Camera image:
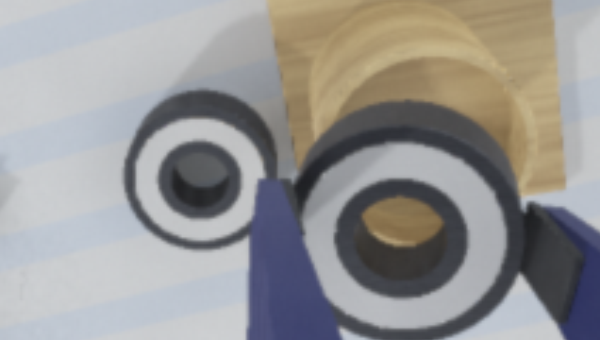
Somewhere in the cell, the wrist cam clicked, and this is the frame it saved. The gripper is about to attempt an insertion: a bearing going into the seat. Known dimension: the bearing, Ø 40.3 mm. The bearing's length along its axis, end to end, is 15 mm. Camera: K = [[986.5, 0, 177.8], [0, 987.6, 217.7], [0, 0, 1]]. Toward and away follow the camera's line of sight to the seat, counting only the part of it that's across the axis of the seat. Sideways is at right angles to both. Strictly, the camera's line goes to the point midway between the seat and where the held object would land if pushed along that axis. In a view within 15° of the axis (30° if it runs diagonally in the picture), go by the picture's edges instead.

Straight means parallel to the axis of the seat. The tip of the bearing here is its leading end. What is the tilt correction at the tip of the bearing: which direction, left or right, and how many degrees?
Left, 8°
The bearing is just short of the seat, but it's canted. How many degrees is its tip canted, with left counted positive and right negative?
-8°
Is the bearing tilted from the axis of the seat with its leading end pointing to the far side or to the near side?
Far side
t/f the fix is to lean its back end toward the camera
false
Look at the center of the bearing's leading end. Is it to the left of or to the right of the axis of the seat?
Left
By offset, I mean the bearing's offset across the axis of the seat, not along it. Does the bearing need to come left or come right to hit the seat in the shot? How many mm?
Right, 7.5 mm
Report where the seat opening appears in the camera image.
(425, 153)
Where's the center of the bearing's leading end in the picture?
(403, 207)
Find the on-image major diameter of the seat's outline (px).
203
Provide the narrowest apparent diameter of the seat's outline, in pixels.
183
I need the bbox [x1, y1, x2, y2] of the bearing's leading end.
[293, 99, 519, 306]
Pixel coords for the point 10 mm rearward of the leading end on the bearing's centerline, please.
(401, 227)
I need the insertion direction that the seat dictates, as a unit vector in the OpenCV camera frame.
[0.09, -0.39, 0.92]
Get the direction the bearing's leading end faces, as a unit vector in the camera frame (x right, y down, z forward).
[0.24, -0.37, 0.90]
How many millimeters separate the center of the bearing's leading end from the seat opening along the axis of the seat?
30.1 mm
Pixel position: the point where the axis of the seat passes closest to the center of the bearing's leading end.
(449, 207)
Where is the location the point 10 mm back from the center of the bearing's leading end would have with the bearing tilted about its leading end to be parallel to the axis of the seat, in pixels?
(410, 229)
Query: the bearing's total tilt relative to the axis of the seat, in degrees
9
